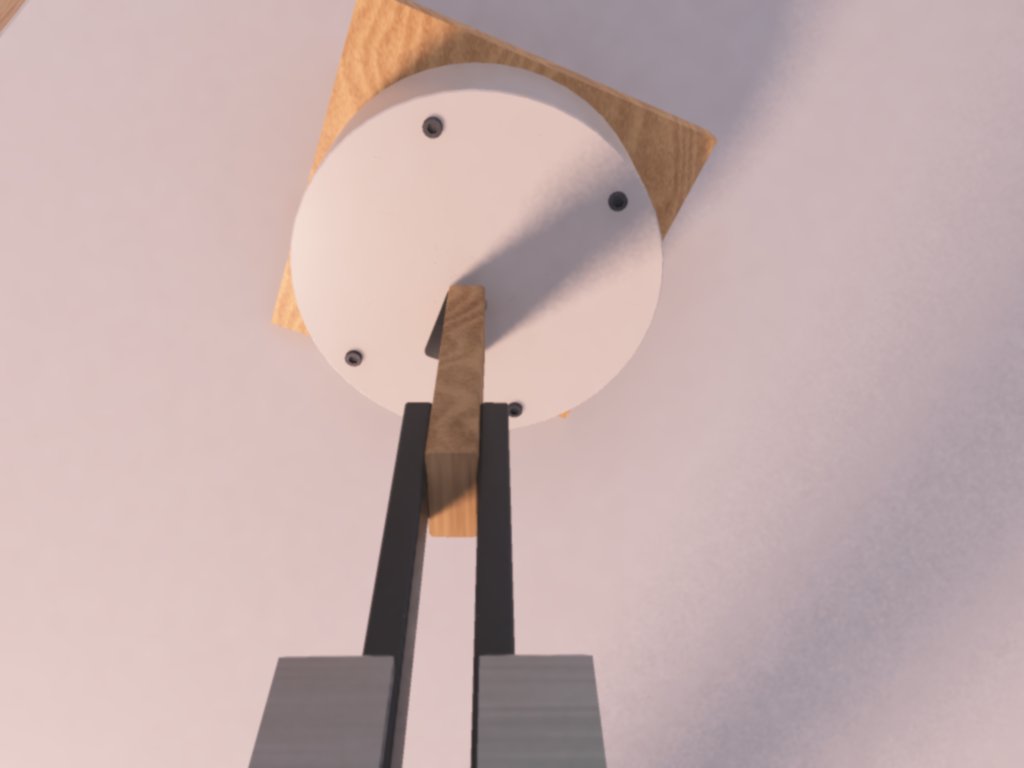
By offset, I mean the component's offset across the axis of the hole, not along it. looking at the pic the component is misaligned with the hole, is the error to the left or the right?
to the right
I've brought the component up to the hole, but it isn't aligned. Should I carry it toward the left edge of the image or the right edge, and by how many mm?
The left edge, 3.3 mm
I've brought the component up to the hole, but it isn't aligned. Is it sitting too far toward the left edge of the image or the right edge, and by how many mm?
The right edge, 3.3 mm
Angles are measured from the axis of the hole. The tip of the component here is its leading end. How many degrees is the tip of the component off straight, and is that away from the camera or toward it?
2°, away from the camera
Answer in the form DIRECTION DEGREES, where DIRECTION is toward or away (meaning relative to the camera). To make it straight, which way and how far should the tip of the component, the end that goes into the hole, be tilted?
toward 2
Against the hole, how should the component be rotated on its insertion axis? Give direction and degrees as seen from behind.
Clockwise 21°
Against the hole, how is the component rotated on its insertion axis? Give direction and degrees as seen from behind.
Anticlockwise 21°
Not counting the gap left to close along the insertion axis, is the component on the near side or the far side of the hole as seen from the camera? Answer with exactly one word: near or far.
near
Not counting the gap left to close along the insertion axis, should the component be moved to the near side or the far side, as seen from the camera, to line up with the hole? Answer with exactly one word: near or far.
far
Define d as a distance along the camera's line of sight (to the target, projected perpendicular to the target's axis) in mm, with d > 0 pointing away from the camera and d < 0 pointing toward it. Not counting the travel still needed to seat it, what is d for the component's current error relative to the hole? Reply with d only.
-3.1
